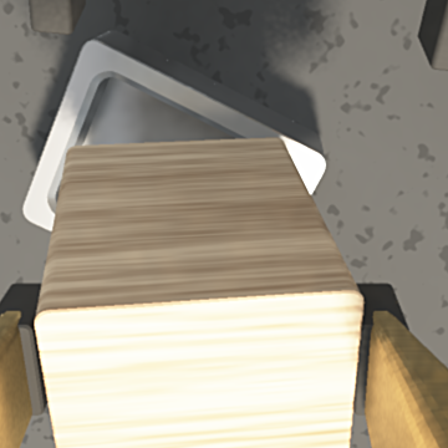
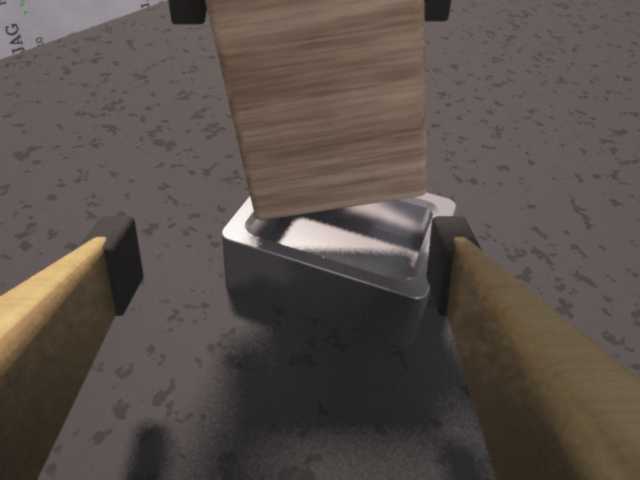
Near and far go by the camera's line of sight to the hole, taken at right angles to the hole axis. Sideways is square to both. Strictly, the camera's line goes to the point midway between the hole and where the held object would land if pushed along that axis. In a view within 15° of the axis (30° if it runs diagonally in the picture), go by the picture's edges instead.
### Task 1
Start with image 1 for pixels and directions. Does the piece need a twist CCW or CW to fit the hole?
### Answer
It needs a 26° twist CW.

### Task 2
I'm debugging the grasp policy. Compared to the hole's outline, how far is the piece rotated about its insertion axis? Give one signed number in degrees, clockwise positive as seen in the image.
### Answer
-26°

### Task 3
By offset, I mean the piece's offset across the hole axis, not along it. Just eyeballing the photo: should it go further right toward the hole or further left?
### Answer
It should go further left.

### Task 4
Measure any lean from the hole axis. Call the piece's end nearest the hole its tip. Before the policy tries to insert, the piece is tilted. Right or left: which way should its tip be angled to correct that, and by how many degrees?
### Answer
Right, 12 degrees

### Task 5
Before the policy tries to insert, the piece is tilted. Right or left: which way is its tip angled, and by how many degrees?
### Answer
Left, 12 degrees

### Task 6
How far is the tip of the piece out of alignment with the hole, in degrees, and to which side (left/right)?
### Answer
12 degrees, left

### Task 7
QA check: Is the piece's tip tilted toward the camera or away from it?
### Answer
The tip is tilted 2° toward the camera.

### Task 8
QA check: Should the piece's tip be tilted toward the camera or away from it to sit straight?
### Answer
The tip should be tilted 2° away from the camera.
